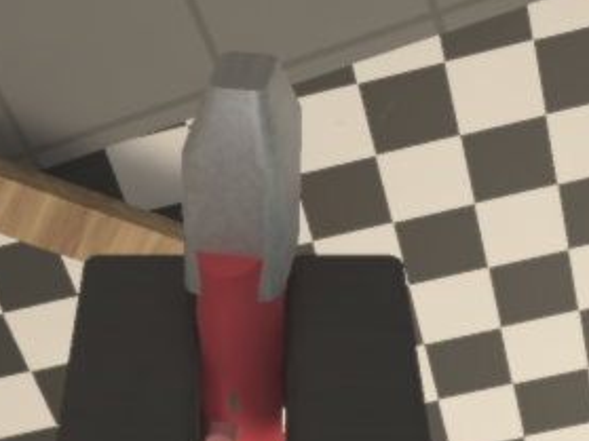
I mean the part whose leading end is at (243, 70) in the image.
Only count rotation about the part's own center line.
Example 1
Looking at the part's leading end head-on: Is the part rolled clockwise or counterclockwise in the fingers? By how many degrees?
11.1 deg clockwise
